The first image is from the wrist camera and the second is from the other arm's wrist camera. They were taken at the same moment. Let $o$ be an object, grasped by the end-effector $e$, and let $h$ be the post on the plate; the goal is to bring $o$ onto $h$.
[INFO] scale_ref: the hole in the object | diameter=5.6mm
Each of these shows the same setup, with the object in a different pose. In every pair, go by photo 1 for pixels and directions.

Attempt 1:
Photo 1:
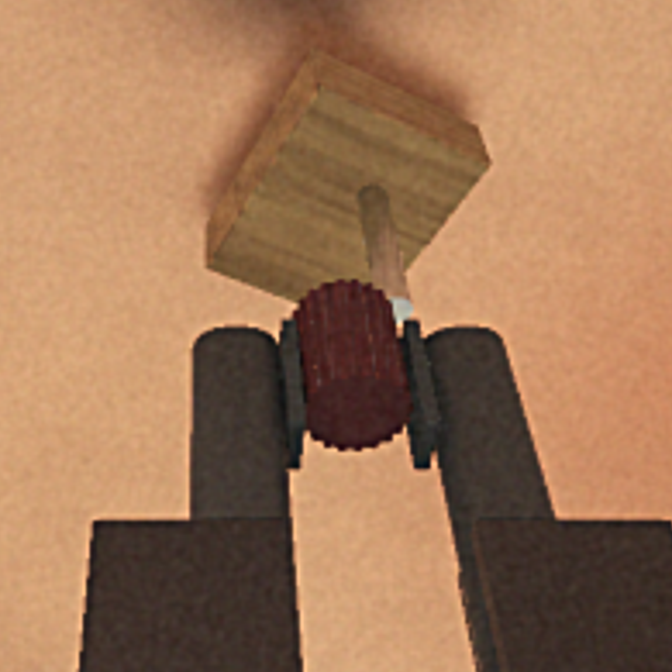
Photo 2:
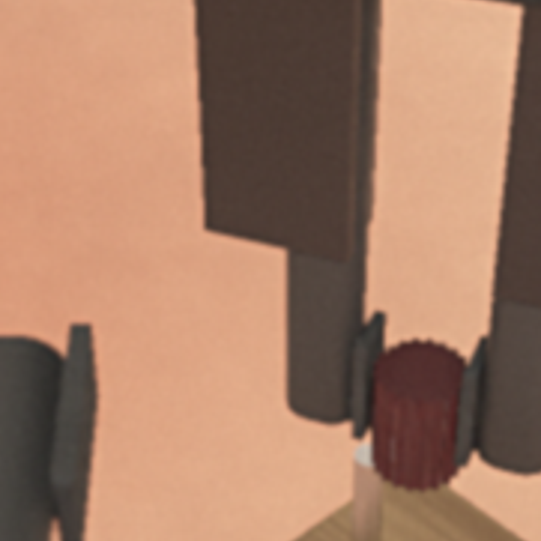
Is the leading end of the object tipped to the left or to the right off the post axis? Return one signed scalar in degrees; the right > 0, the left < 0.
0
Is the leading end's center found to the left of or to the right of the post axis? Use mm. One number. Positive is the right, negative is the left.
-7.9
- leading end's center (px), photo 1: (342, 318)
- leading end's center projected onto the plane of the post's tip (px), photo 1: (340, 305)

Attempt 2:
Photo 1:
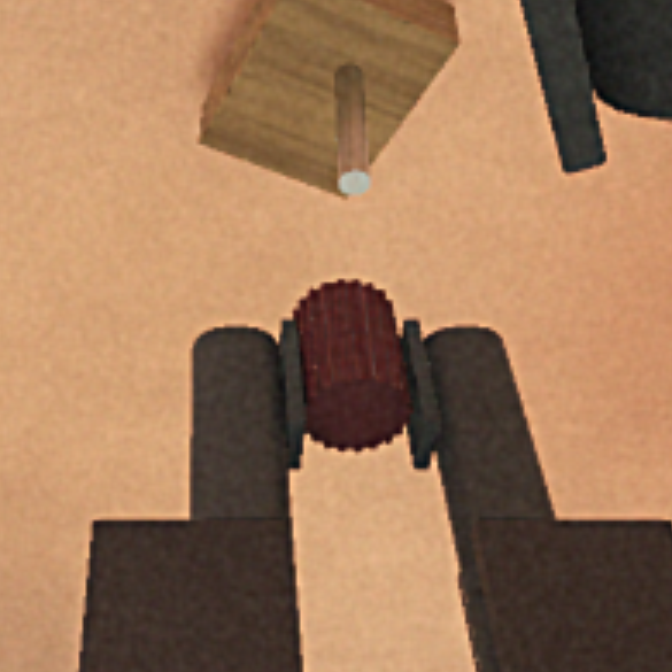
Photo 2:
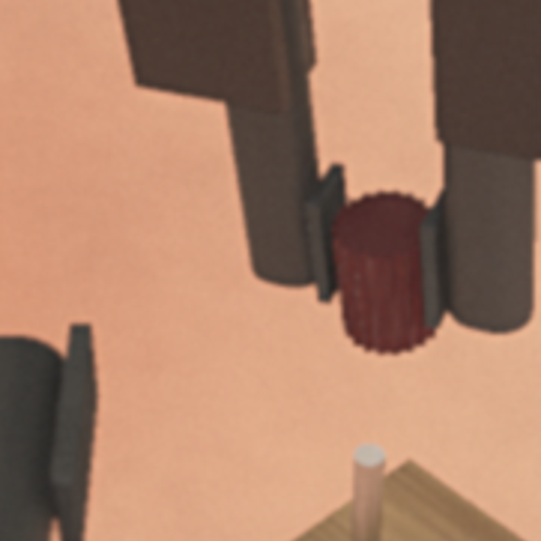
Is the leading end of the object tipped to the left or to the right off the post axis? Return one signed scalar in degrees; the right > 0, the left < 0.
-4
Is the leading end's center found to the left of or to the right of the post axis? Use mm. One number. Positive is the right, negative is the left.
-2.9
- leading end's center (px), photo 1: (342, 317)
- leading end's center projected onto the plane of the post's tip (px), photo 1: (337, 180)

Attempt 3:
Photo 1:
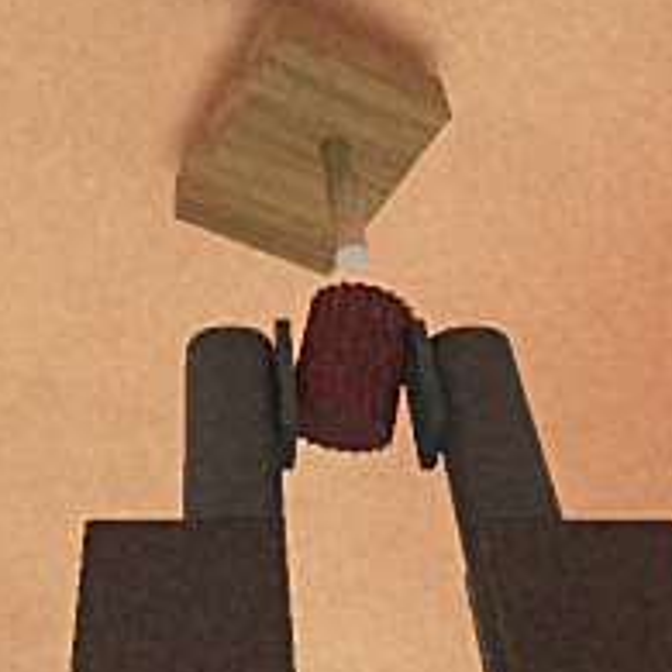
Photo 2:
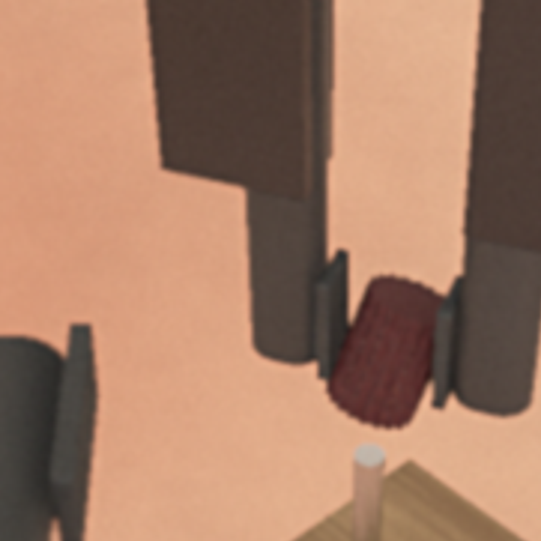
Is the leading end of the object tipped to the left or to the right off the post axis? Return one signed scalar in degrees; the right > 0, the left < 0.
17
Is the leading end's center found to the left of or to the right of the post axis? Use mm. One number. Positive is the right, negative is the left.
0.3
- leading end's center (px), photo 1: (362, 309)
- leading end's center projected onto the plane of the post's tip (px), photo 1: (353, 252)

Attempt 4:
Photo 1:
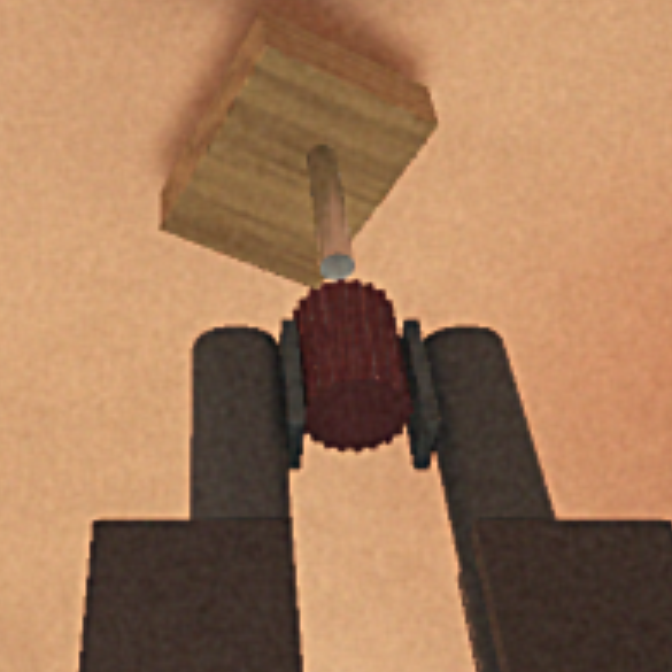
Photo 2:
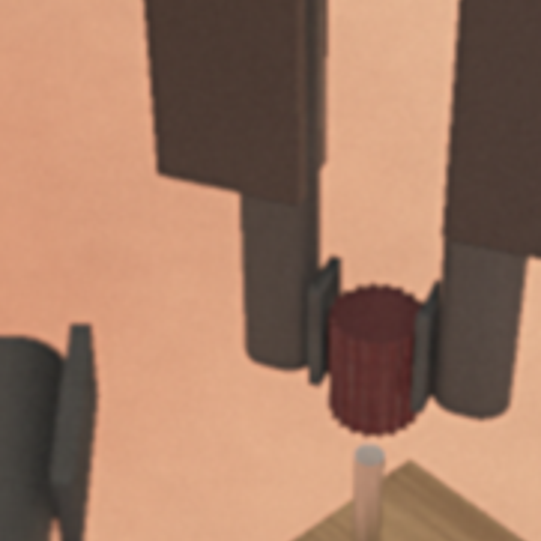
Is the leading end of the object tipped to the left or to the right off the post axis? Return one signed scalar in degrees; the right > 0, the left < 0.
0
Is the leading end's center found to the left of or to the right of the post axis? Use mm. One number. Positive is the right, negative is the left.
-0.3
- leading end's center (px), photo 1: (342, 317)
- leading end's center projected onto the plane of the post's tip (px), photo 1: (336, 275)

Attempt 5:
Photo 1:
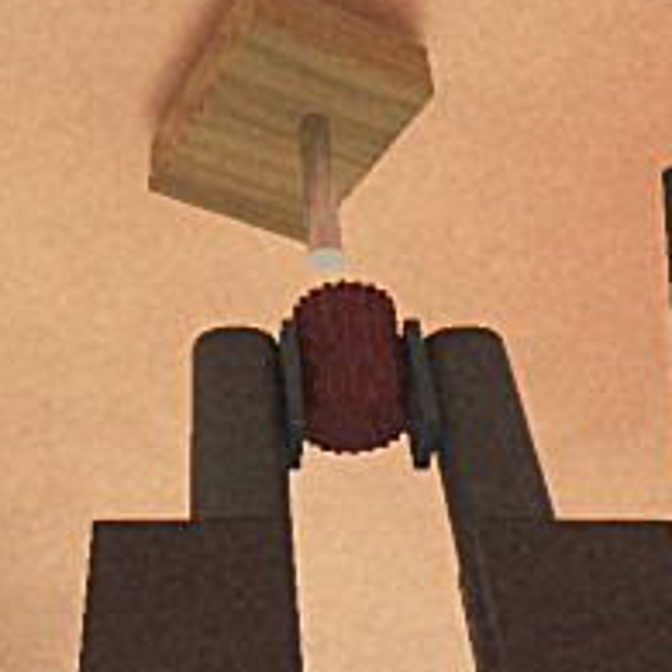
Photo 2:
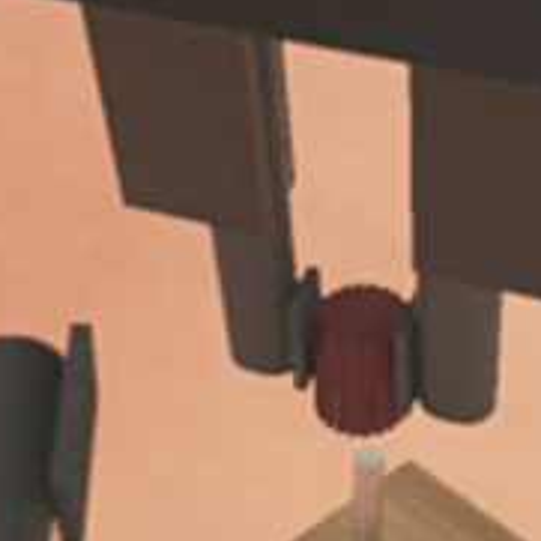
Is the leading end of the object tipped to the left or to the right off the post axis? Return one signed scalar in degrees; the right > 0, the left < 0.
0
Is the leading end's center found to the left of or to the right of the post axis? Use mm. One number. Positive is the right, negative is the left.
1.8
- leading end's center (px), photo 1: (342, 312)
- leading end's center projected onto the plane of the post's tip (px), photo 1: (337, 259)

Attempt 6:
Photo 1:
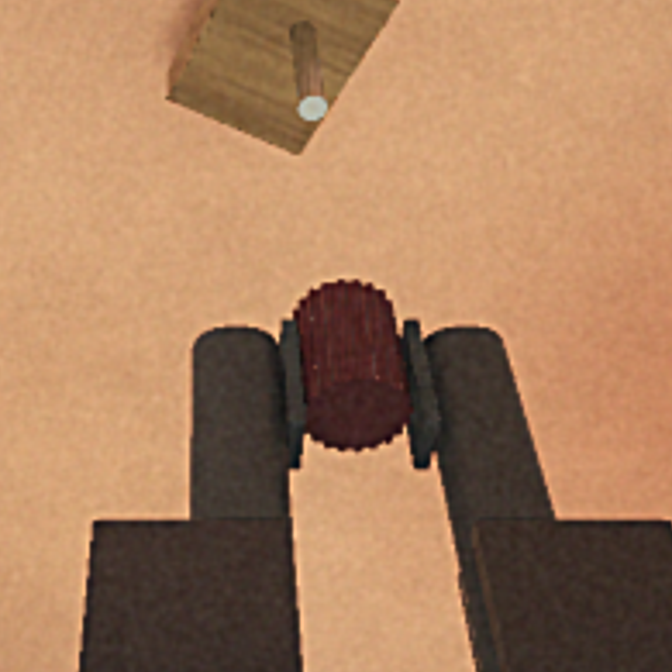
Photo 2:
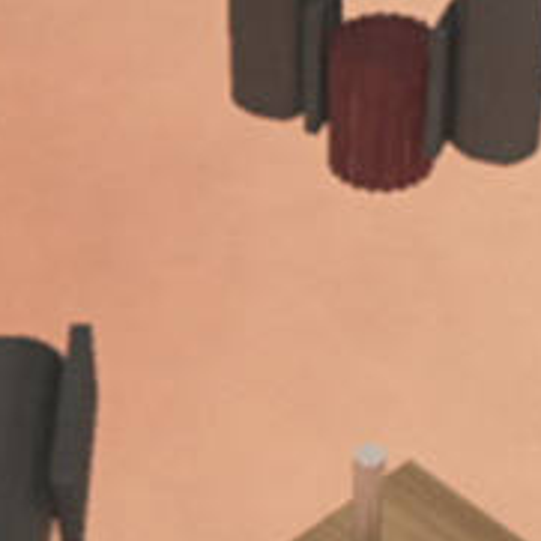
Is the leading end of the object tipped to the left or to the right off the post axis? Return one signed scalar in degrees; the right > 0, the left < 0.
0
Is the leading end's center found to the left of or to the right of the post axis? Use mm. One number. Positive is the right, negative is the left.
0.0
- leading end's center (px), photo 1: (342, 317)
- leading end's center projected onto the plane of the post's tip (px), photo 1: (312, 108)
